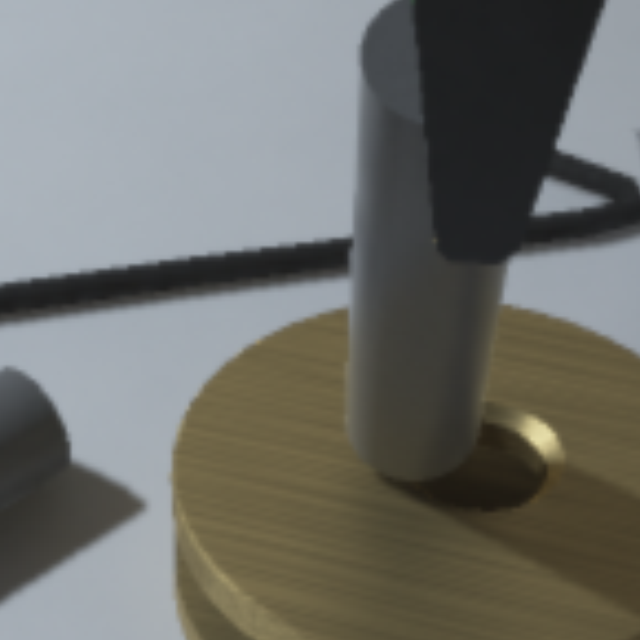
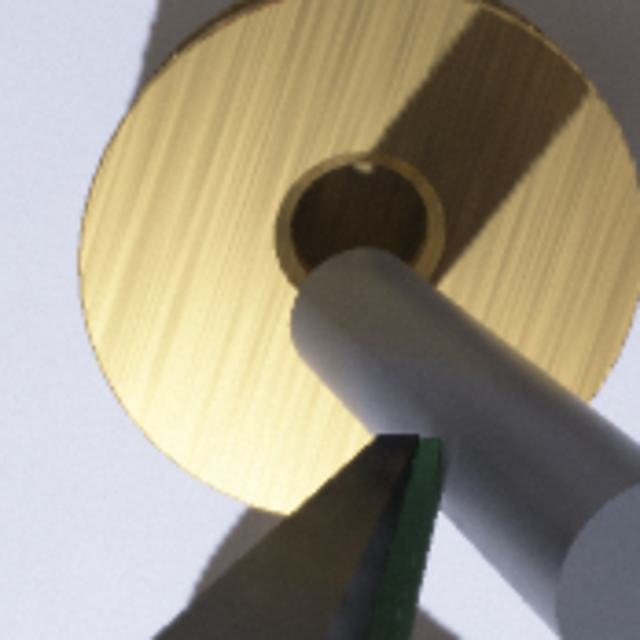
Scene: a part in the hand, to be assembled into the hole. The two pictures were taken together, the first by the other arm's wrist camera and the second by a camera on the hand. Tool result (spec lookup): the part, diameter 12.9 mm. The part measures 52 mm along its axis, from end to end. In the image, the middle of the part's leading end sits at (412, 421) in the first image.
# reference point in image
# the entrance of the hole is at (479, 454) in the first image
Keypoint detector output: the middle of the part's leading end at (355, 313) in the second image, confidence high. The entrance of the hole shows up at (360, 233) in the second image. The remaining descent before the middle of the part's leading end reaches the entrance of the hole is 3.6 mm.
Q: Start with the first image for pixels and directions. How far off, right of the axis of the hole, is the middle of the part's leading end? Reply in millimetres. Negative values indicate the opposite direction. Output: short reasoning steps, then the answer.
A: Leading end at (412, 421), hole at (479, 454)
Gap along the axis ≈ 3.6 mm
Pushed straight in, it lands at (409, 449)
Its miss has a component of 70.1 px left
Scale that way ≈ 10.32 px/mm
Offset = 70.1 / 10.32 = 6.8 mm
=> -6.8
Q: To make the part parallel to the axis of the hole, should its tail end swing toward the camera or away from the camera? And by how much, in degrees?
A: 20 degrees away
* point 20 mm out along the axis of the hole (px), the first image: (501, 285)
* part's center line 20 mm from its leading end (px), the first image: (424, 305)
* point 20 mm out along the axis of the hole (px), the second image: (363, 301)
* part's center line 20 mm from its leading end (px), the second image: (442, 392)
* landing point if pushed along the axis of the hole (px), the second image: (355, 301)
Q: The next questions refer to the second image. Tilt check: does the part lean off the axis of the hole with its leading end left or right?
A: left
